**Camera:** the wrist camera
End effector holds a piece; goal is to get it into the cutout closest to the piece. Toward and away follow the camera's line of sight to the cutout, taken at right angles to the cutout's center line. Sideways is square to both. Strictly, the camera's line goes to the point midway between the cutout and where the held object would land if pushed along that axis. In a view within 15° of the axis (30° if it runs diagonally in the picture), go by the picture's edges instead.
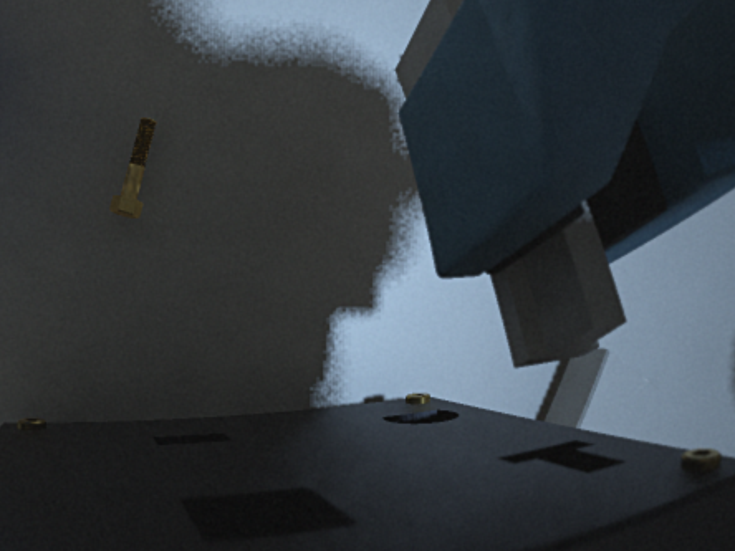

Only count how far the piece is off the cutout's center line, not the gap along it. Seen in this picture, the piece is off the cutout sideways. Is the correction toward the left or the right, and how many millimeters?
Toward the left, 0.6 mm

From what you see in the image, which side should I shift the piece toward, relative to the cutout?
The left

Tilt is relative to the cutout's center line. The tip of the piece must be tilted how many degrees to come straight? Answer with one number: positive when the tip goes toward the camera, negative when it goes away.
-16°

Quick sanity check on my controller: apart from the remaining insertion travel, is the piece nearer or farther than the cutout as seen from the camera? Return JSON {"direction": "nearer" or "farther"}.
{"direction": "farther"}

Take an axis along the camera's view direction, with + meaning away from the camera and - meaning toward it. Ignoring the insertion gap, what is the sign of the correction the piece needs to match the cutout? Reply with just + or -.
-

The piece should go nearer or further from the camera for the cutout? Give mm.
Nearer, 6.1 mm.

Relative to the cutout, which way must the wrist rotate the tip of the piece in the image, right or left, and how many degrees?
Left, 15 degrees

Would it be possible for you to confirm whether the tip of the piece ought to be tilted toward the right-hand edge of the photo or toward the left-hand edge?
It ought to be tilted toward the left-hand edge.
